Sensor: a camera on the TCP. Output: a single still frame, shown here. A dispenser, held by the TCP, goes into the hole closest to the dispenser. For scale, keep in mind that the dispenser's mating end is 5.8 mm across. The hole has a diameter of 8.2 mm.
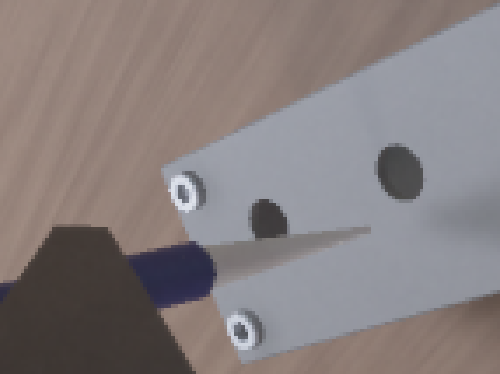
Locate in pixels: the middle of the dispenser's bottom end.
(367, 230)
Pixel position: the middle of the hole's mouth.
(399, 173)
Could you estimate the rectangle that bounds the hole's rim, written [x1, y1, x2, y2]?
[376, 144, 423, 201]
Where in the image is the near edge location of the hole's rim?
(420, 163)
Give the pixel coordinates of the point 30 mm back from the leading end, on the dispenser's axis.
(198, 269)
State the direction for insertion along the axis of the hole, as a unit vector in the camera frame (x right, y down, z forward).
[0.75, -0.33, 0.57]
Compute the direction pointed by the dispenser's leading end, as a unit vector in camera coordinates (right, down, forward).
[0.81, -0.20, 0.55]
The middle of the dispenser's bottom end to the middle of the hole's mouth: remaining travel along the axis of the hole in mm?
6.2 mm
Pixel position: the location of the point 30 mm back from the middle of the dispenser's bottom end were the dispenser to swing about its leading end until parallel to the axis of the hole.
(212, 302)
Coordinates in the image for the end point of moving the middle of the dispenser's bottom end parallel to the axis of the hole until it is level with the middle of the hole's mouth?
(396, 216)
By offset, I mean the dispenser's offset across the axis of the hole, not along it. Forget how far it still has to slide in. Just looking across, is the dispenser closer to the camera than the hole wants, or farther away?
farther away
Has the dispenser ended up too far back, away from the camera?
Yes
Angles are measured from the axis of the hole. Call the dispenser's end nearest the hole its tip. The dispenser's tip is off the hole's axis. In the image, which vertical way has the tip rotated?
Down
